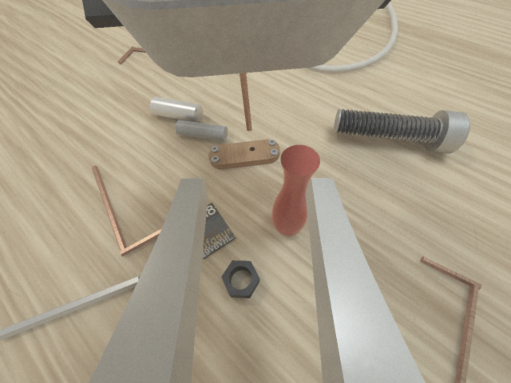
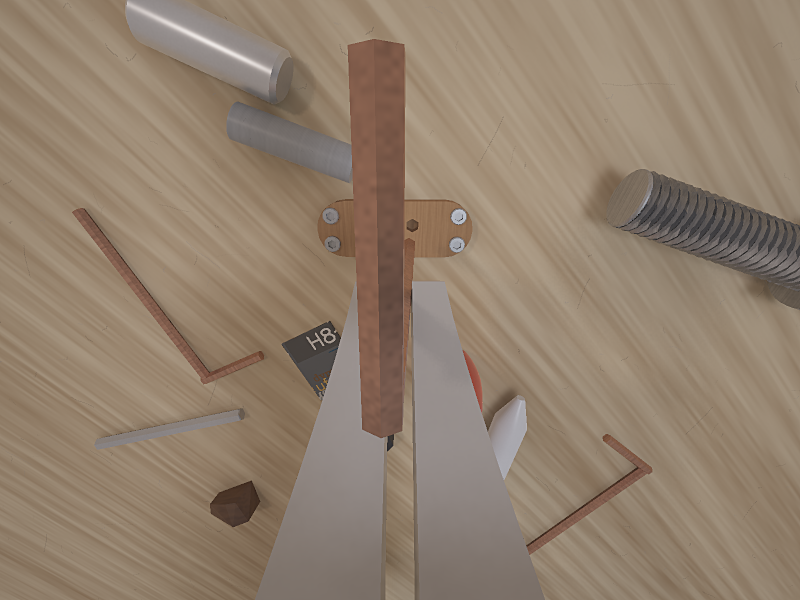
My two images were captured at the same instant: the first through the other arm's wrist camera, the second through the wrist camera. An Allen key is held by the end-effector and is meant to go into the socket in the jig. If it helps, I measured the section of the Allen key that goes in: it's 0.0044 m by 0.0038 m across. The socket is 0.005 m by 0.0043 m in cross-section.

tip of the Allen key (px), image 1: [249, 129]
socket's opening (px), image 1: [252, 149]
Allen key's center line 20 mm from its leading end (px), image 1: [246, 105]
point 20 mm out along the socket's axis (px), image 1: [250, 130]
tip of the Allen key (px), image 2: [408, 244]
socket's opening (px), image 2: [412, 225]
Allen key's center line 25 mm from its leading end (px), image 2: [405, 263]
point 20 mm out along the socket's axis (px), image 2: [412, 237]
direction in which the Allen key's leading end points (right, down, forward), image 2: [0.05, -0.33, 0.94]
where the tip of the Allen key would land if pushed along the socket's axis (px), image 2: [408, 230]
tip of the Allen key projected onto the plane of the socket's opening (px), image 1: [251, 150]
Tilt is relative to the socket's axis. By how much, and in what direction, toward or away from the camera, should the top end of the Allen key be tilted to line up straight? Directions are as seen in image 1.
2.5° toward the camera
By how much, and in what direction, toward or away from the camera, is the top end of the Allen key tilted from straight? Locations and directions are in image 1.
2.5° away from the camera
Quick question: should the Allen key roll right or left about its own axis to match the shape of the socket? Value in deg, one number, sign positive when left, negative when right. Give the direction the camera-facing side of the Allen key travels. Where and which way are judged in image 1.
0.0
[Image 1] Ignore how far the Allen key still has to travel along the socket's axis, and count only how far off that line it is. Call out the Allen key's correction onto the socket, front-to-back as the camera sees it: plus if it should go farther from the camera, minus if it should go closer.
+1.8 mm
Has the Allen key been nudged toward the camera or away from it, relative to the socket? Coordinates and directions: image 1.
Toward it
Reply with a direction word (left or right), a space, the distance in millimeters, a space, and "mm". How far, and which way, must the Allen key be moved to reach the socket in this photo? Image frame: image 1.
right 1.1 mm
